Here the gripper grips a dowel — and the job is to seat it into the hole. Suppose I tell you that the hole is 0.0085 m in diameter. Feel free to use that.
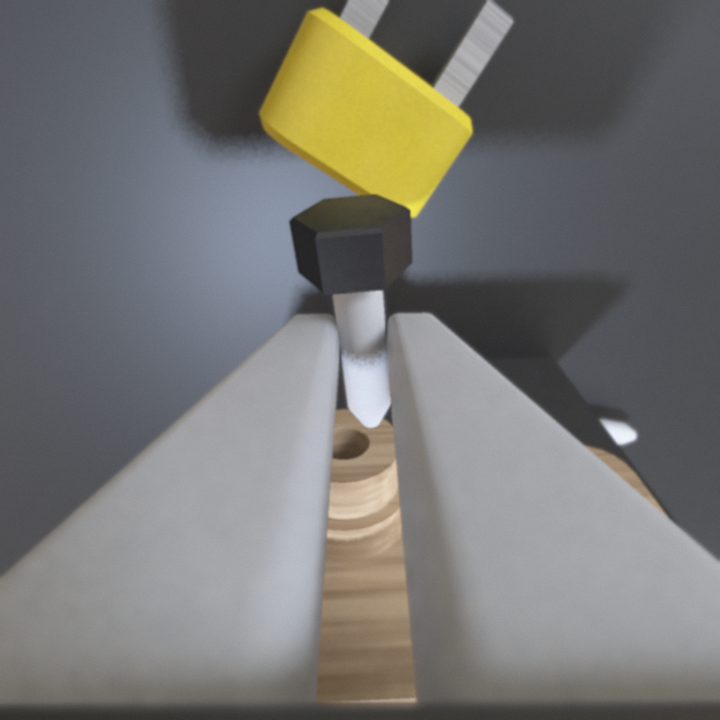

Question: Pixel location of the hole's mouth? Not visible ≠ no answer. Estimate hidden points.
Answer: (344,442)

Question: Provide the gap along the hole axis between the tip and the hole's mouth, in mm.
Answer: 8

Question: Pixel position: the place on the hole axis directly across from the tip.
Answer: (343,405)

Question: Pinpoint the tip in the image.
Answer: (371,421)

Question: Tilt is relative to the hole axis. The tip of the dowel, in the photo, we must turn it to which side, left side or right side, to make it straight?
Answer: left

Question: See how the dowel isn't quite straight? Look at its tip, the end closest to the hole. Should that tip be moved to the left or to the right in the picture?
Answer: Left

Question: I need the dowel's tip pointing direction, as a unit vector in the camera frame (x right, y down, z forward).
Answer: [0.09, 0.81, 0.58]

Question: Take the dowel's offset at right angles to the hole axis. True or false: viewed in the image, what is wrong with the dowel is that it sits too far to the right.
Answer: True

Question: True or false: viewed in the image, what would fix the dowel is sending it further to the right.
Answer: False

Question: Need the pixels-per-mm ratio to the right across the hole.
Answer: 5.7

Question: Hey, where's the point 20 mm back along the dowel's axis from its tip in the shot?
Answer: (359,312)

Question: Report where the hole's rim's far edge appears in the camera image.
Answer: (344,427)

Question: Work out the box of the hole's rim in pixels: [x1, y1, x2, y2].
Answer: [320, 427, 368, 459]

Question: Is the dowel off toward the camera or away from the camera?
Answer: toward the camera

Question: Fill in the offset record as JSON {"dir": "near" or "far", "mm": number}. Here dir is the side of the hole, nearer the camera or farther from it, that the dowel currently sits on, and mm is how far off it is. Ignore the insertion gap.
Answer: {"dir": "near", "mm": 5}

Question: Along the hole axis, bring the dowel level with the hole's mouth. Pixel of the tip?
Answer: (371,459)

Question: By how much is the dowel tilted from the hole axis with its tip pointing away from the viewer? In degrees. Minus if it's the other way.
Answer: 5

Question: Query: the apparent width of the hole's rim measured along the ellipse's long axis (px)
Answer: 49

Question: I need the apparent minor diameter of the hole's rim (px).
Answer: 31

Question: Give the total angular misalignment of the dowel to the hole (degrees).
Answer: 7
